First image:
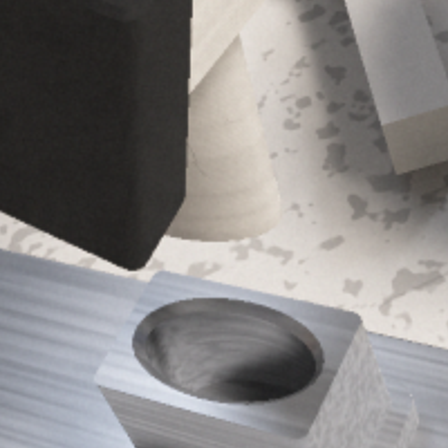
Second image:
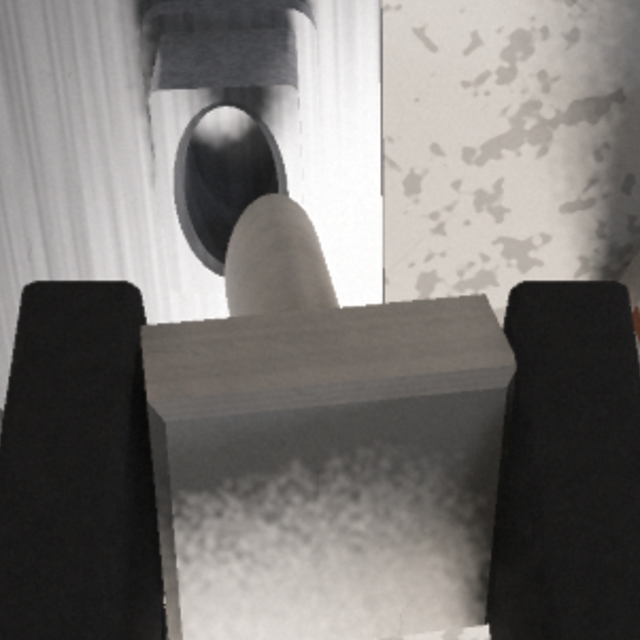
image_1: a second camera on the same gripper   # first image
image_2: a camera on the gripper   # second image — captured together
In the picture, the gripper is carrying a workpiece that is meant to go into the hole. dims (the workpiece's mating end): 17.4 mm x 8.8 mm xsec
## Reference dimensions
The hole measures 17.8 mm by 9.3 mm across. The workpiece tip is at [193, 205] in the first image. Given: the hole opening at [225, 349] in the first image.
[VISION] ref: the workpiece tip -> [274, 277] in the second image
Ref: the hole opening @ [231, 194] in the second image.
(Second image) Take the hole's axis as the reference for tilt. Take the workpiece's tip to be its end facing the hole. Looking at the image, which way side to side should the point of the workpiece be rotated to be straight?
Right
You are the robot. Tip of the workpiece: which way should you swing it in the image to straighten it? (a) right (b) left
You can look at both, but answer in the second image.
a
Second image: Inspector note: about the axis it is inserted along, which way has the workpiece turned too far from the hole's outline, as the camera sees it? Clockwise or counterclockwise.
clockwise
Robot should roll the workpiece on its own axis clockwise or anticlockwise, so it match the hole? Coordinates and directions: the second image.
anticlockwise
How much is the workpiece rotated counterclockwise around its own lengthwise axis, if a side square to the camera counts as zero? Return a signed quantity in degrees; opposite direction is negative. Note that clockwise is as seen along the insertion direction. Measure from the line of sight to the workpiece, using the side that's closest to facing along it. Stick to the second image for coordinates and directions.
-11
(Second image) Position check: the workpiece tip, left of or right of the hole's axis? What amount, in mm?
4.1 mm right
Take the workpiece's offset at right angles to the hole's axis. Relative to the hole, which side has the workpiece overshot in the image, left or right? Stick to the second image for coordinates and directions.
Right
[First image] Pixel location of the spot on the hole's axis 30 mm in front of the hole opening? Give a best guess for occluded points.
[119, 130]
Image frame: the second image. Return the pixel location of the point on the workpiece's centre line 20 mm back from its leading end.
[309, 417]
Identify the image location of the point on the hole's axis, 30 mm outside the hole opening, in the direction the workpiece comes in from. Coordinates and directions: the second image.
[221, 376]
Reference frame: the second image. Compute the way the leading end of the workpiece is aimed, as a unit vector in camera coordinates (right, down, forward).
[-0.16, -0.56, 0.81]
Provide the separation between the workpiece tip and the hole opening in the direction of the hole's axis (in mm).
15.8
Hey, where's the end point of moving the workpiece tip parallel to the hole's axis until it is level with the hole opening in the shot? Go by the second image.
[273, 190]
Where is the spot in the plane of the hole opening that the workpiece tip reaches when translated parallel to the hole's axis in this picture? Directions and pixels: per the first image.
[242, 313]
